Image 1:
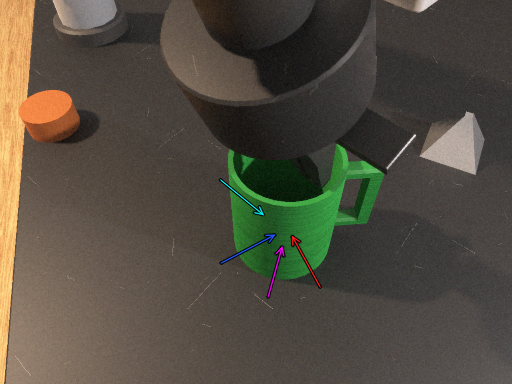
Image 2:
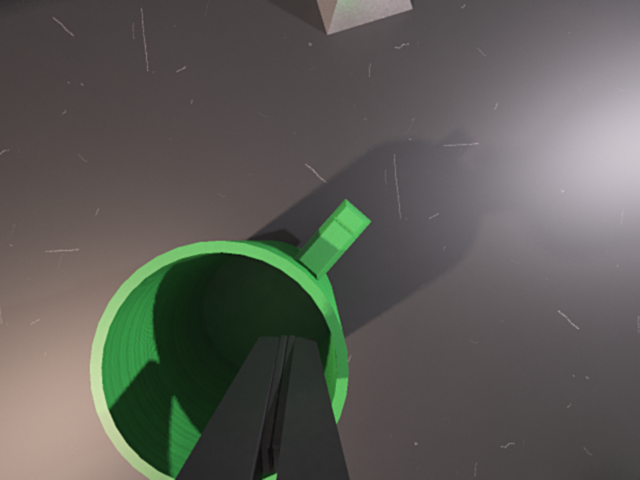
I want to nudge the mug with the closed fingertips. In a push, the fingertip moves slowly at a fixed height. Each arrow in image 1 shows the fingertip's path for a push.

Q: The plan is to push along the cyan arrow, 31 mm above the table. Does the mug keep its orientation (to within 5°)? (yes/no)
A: no
